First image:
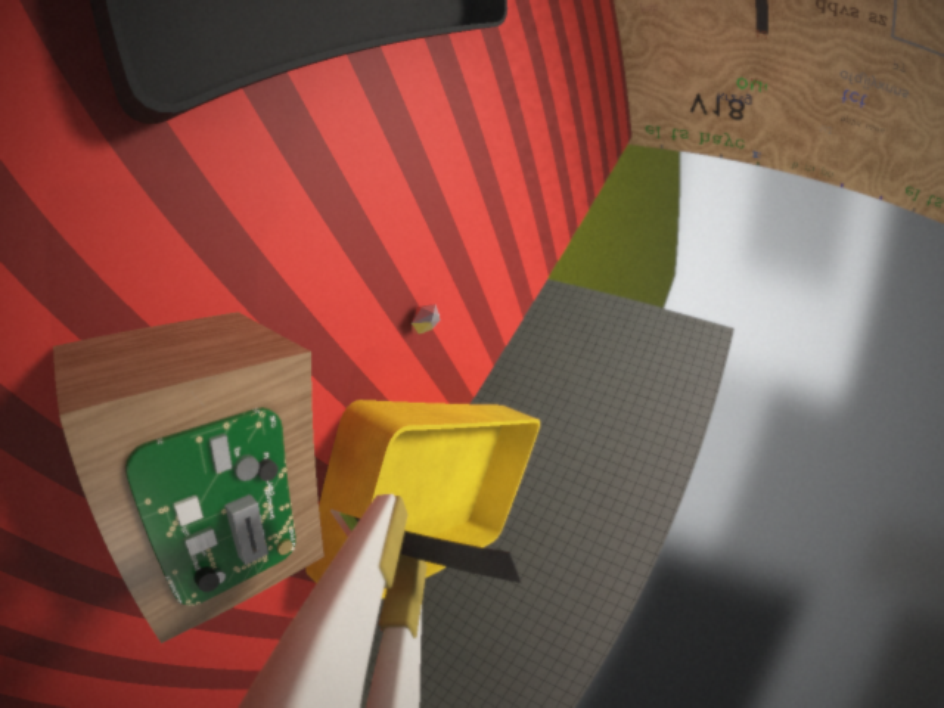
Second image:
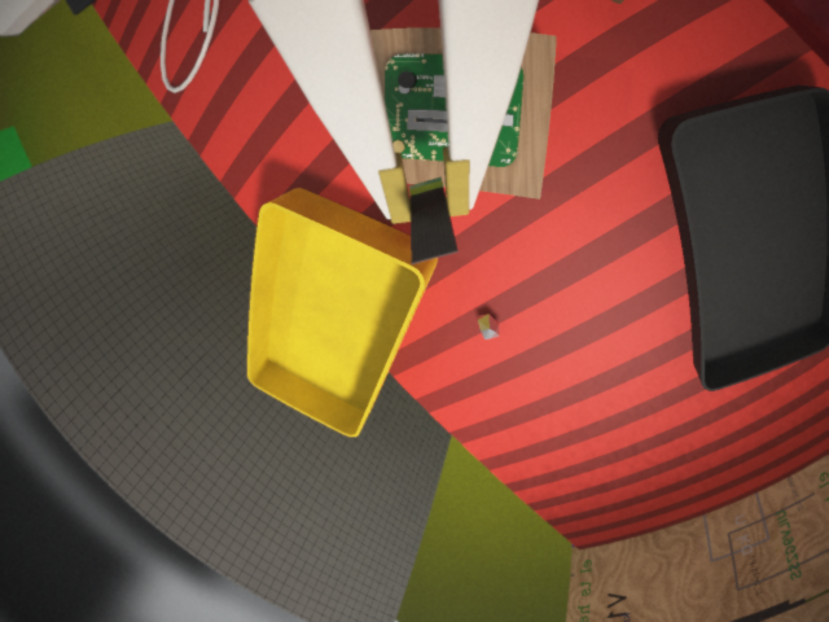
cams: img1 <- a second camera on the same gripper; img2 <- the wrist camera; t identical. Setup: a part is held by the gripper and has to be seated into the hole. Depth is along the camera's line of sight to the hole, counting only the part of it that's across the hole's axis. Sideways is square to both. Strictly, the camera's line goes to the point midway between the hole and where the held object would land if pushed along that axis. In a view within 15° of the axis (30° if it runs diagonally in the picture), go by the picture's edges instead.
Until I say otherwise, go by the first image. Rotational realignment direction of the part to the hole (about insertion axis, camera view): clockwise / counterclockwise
clockwise

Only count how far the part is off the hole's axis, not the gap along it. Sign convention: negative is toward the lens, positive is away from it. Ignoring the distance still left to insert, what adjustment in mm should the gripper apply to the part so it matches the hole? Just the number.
-9.6

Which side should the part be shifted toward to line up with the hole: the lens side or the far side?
the lens side

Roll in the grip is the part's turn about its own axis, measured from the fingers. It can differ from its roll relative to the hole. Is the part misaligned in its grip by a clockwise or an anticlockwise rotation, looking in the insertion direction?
Anticlockwise

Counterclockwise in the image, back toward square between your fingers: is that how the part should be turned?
No

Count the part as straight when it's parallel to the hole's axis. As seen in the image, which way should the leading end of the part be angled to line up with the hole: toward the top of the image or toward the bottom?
top

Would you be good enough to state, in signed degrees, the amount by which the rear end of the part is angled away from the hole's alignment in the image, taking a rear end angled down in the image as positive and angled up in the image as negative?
-15°

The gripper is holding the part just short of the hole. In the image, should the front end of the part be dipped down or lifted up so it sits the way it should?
up

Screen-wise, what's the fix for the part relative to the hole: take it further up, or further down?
Take it further down on the screen.

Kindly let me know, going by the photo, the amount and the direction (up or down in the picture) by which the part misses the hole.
Up, 21.6 mm

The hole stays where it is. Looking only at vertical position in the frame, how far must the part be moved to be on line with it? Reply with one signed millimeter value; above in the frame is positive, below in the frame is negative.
-21.6 mm
